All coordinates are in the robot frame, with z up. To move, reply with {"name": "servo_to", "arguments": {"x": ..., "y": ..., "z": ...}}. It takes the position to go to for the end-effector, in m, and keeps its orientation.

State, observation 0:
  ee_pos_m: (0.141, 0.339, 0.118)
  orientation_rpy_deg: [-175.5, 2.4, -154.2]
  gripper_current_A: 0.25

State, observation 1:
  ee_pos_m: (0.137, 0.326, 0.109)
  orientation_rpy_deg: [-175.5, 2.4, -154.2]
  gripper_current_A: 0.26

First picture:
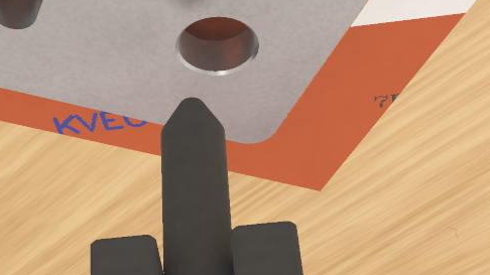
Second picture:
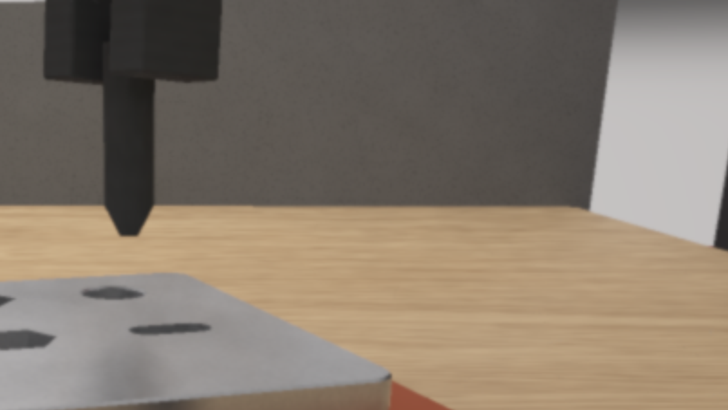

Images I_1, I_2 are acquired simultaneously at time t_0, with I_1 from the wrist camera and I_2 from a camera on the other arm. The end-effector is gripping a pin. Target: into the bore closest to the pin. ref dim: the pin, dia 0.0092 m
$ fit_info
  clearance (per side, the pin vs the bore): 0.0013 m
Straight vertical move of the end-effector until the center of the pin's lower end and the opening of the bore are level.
{"name": "servo_to", "arguments": {"x": 0.137, "y": 0.326, "z": 0.098}}
